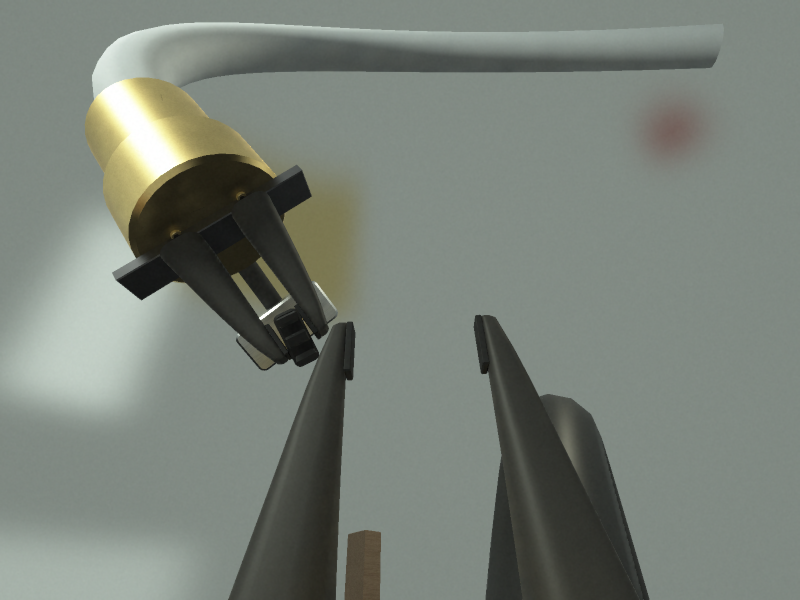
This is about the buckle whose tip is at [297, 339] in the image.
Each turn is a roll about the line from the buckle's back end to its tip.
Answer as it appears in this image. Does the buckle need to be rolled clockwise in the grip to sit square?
no
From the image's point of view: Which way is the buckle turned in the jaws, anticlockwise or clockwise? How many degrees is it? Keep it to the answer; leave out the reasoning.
8.7° clockwise
